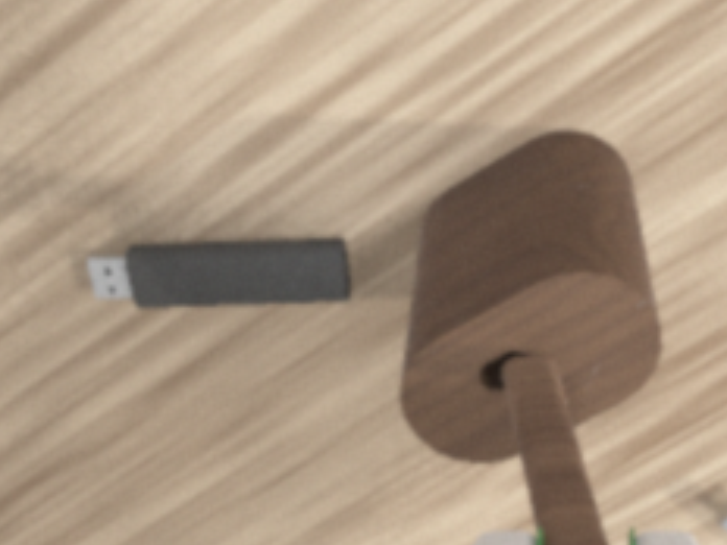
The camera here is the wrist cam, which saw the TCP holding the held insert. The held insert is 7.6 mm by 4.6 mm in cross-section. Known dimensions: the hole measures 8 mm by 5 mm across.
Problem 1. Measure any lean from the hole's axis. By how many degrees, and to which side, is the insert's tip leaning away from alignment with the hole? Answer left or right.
6 degrees, left

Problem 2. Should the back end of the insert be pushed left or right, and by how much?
Left, 6°

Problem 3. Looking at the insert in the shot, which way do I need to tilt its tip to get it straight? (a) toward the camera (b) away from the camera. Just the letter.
a

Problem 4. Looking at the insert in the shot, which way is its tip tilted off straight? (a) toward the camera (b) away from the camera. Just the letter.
b

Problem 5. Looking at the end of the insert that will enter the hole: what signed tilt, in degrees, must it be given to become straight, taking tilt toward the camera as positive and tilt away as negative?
4°

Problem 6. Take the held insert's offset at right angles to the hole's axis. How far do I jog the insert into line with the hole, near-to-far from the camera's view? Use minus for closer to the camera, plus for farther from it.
+1.3 mm

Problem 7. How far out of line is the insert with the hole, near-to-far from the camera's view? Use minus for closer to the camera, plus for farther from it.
-1.3 mm

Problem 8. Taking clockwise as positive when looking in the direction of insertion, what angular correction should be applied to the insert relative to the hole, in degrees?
-31°

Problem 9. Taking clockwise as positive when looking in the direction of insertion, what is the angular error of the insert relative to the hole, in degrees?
31°

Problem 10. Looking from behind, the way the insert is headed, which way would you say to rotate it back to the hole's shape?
Counterclockwise.

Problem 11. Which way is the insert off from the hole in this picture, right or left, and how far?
Right, 3.5 mm

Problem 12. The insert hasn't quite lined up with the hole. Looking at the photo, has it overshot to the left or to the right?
It has overshot to the right.

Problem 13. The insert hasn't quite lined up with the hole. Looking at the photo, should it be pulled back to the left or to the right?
It should be pulled back to the left.
